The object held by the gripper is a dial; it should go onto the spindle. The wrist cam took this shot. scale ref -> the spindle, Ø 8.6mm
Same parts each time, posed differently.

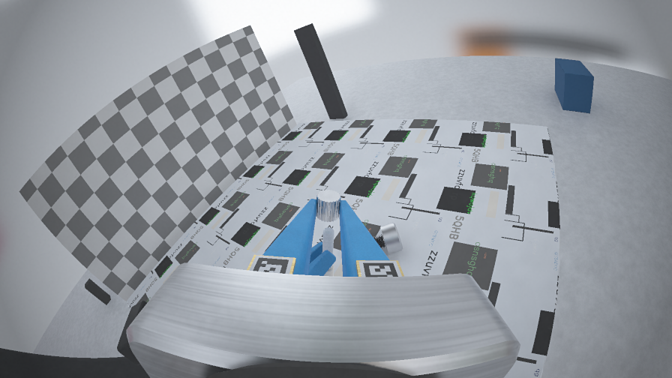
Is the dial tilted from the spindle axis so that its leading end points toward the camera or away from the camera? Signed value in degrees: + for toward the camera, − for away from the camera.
-9.6

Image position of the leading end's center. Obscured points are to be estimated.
(327, 215)

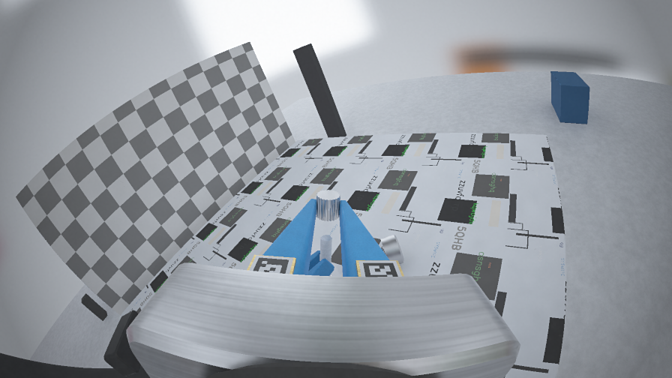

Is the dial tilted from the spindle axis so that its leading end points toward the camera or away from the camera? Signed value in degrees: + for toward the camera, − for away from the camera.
-8.8

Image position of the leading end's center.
(327, 215)

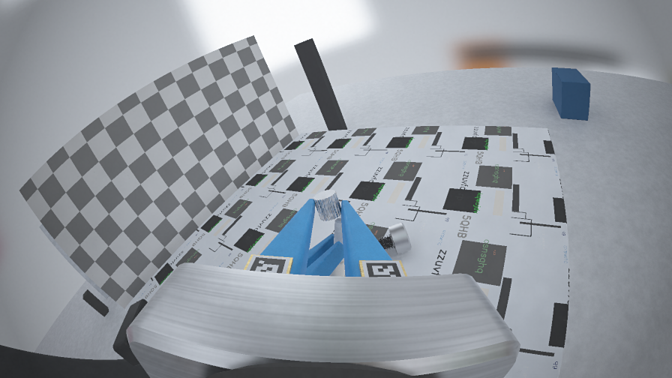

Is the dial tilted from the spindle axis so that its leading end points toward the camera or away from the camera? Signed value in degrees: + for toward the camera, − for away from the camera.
-4.1

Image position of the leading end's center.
(331, 215)

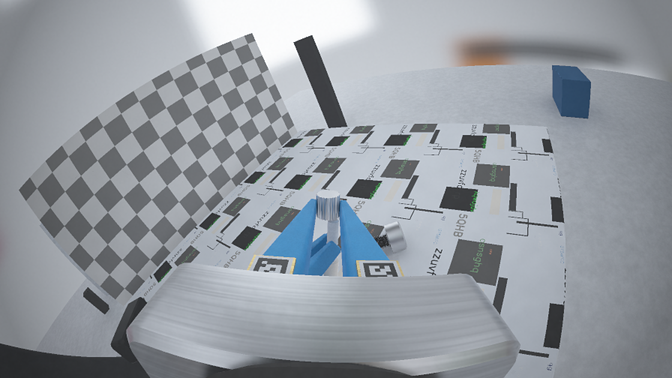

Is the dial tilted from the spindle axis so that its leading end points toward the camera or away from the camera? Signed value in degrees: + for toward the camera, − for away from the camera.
-2.2

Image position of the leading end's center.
(328, 215)

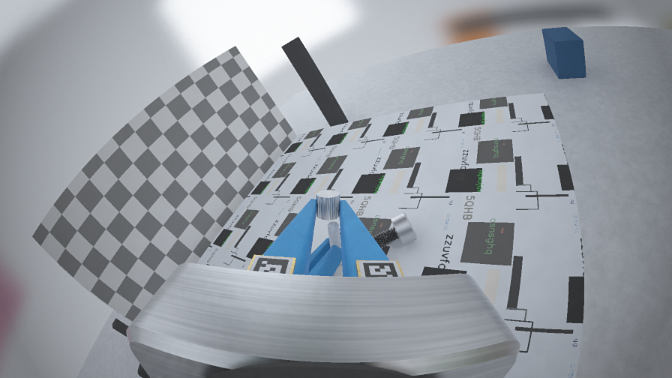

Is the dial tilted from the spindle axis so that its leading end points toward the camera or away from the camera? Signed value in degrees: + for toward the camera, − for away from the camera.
-0.6

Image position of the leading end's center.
(328, 215)

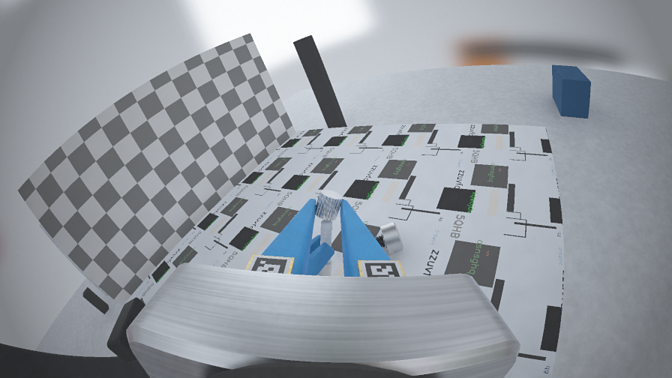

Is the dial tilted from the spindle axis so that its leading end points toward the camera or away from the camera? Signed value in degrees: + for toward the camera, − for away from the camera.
-0.6

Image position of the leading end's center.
(325, 215)
